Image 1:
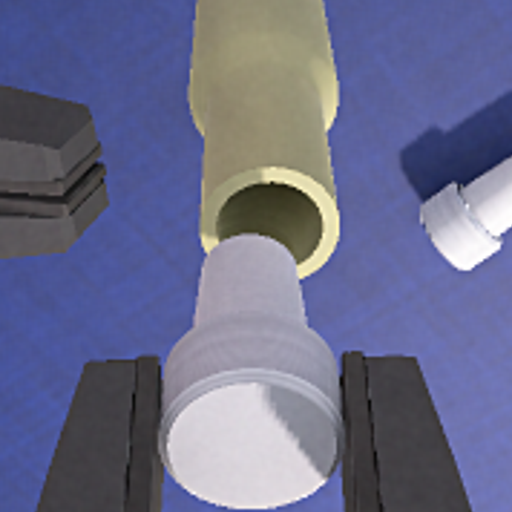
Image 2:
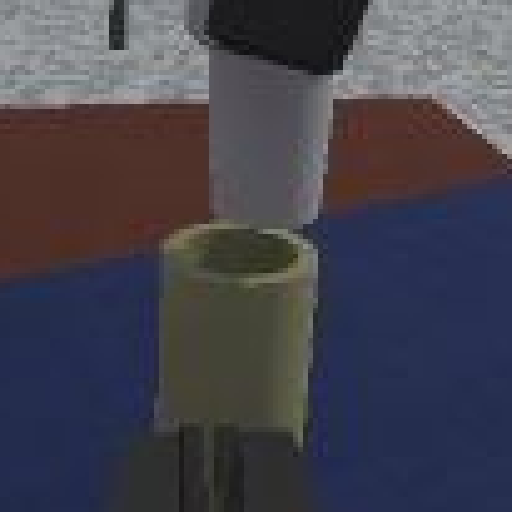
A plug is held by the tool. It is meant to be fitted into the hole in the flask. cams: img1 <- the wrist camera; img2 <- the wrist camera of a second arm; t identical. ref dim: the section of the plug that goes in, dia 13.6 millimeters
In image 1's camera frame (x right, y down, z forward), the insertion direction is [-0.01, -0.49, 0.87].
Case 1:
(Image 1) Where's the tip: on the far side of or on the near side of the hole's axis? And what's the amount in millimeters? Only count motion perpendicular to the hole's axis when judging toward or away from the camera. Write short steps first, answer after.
Image 1: tip at [249, 274], hole at [269, 228]
Image 2: tip at [264, 208], hole at [240, 251]
Let g be the gap along the axis, d the offset away from image 1's camera, and s the offset to the right in image 1
s ≈ -2.7 mm
In image 1 it looks 5.6 mm out along the axis: 0.54 g + 0.84 d + 0.01 s = 5.6
In image 2 it looks 4.9 mm out along the axis: 0.92 g - 0.01 d + 0.4 s = 4.9
Solving: g = 6.5 mm, d = 2.5 mm
Answer: 2.5 mm to the far side
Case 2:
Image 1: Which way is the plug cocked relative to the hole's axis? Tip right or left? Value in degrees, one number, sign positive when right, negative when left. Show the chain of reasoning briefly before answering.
Tip at [249, 274]
30 mm back along its center line: [251, 446]
If it were straight, that would be at [251, 446]
The difference has a component of 0.0 px right
At about 9.9 px/mm, that's 0.0 / 9.9 = 0.0 mm
Its tail end leans asin(0.0 / 30) = 0° that way
Answer: 0
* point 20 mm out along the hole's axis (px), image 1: [274, 324]
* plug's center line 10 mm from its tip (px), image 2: [269, 122]
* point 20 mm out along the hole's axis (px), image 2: [249, 82]
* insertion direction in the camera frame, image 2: [-0.04, 0.93, 0.38]
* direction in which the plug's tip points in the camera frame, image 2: [-0.04, 0.93, 0.38]
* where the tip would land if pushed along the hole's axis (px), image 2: [261, 262]
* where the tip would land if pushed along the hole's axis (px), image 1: [248, 245]
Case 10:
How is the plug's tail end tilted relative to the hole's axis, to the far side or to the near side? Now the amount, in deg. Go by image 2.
0°
